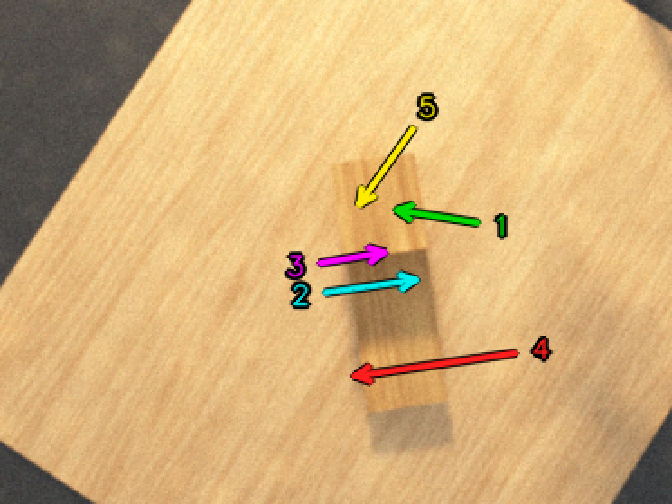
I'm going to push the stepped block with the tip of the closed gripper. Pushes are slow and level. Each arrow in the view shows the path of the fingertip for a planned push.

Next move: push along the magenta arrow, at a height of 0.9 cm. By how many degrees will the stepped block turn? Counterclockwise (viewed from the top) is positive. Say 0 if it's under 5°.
0
